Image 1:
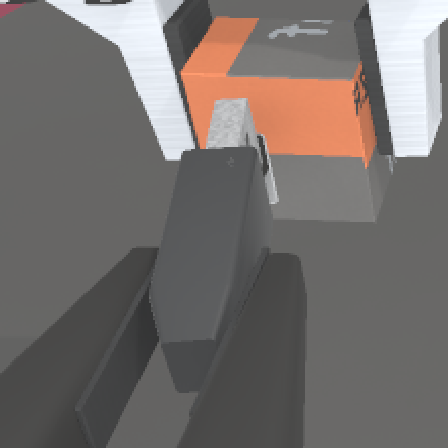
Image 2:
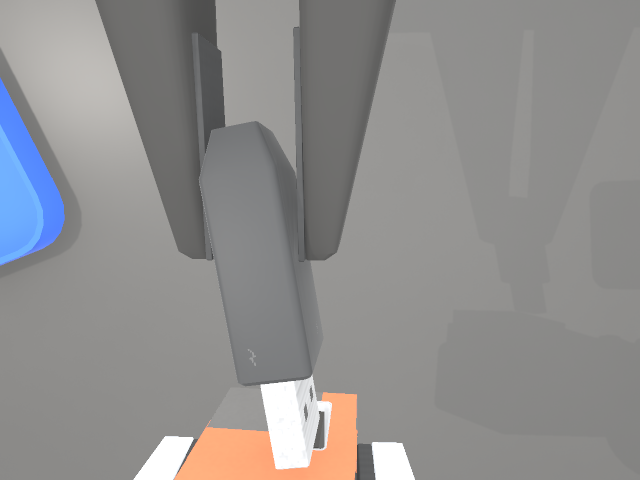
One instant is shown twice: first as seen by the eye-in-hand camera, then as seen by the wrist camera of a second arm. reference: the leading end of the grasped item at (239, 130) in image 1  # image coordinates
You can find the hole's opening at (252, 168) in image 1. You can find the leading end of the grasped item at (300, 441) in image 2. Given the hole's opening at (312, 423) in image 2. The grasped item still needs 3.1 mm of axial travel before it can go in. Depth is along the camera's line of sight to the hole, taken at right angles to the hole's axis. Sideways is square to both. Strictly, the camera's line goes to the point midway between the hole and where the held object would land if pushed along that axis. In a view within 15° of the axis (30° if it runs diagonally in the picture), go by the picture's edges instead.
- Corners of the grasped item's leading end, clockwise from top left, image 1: (214, 98), (247, 96), (262, 161), (231, 163)
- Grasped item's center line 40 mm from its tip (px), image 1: (200, 339)
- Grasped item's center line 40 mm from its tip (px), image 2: (249, 163)
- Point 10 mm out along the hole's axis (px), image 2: (312, 366)
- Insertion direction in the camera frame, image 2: [0.00, 0.99, 0.16]
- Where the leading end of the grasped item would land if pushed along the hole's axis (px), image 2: (300, 461)
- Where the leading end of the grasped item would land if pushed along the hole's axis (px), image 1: (245, 118)

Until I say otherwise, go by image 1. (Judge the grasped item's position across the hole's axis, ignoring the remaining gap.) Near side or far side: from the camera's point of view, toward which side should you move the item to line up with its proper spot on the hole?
Far side

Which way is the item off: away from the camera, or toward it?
toward

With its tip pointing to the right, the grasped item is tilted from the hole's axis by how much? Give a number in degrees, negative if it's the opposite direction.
-10

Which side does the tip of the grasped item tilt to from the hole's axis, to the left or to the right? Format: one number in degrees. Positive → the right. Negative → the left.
-10
